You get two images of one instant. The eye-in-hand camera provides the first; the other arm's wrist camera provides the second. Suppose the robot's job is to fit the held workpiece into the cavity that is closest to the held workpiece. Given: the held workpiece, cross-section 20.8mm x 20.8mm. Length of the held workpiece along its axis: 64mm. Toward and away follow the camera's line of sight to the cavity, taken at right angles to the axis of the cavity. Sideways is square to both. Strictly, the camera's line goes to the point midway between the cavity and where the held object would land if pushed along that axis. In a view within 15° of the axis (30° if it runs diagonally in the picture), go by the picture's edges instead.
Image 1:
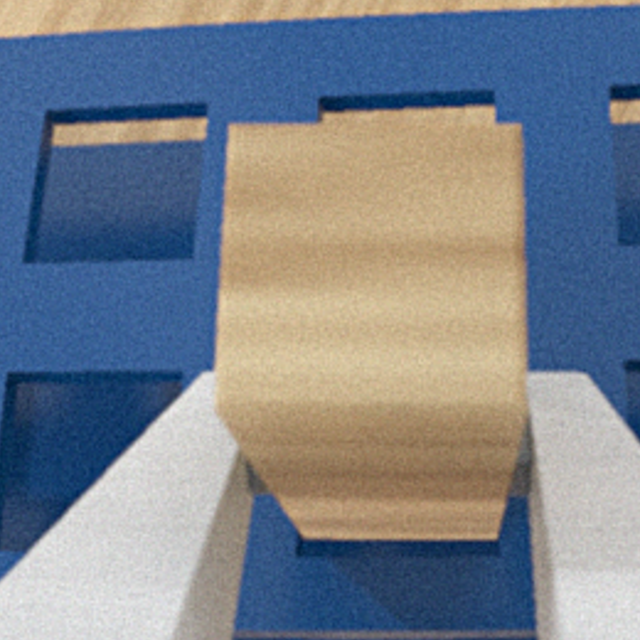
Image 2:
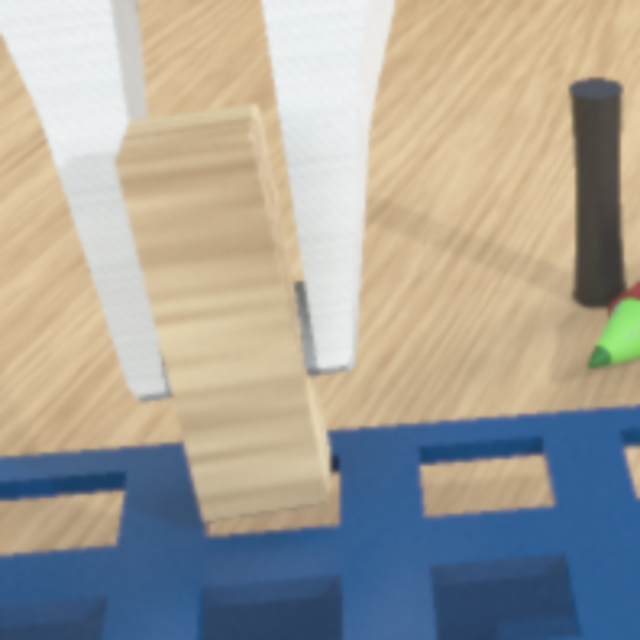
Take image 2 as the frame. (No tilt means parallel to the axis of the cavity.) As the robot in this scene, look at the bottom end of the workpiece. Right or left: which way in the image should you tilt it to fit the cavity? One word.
left
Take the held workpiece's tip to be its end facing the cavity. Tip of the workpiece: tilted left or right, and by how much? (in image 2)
Right by 4.2°
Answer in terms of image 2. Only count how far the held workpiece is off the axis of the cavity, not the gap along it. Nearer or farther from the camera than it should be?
nearer
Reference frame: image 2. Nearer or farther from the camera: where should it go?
farther
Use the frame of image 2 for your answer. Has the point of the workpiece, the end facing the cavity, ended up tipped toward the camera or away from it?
Toward the camera
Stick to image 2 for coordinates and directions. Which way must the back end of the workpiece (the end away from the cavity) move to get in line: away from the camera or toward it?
Toward it
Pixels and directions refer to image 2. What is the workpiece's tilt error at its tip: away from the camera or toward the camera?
The tip is off by 6.9° toward the camera.
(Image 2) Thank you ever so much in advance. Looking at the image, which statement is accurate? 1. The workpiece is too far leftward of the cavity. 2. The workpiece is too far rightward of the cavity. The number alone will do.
1
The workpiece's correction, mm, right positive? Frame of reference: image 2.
1 mm
